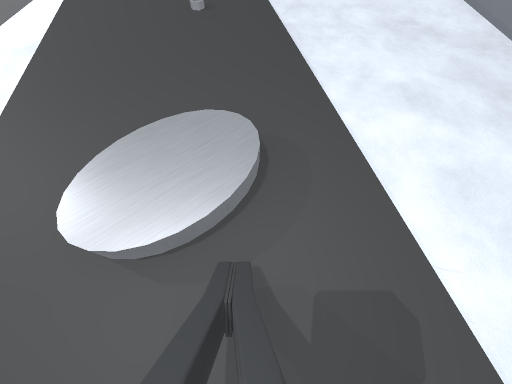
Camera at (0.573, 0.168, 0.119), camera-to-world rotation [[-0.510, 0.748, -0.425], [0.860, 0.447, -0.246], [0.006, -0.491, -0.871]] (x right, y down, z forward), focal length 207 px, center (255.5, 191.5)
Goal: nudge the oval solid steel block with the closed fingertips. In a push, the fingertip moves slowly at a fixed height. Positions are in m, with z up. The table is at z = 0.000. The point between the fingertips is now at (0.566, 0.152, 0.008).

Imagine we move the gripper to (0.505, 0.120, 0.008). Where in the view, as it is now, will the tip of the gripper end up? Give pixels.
(244, 166)

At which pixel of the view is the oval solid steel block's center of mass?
(174, 174)

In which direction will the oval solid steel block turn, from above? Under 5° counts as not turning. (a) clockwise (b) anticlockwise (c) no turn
b
